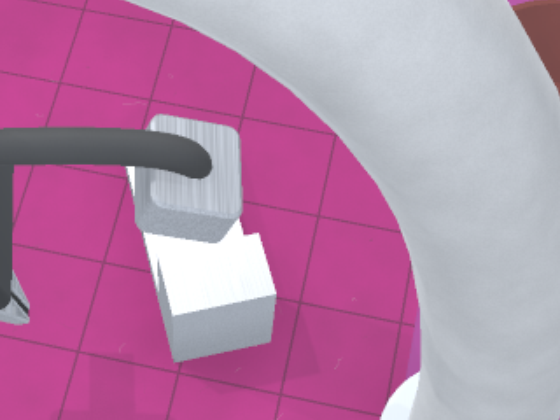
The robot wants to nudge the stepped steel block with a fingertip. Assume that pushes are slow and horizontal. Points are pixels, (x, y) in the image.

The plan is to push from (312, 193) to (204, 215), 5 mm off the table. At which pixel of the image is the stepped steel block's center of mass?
(205, 270)

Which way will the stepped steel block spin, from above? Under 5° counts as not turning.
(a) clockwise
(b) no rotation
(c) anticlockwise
c
